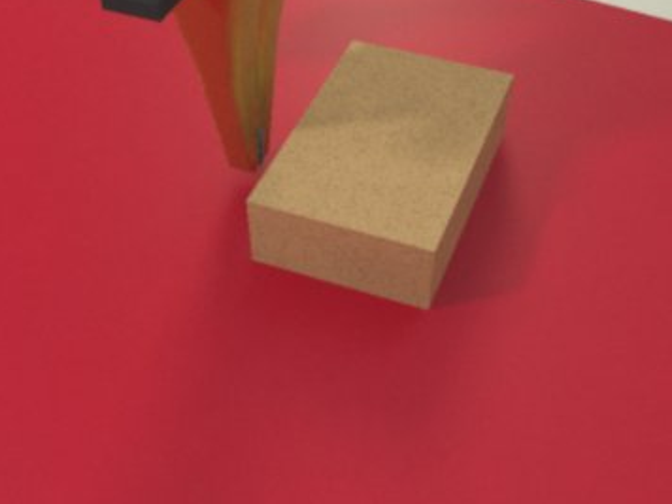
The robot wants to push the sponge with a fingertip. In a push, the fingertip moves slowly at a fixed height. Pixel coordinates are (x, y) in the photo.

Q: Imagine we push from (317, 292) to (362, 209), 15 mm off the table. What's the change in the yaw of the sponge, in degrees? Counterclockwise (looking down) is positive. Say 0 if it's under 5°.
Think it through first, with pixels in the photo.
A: In the photo, it goes mostly up.
The center of mass is at (387, 164).
The push's line passes through the center of mass.
Pushing up, through the center of mass, slides it with almost no turn.
Answer: 0
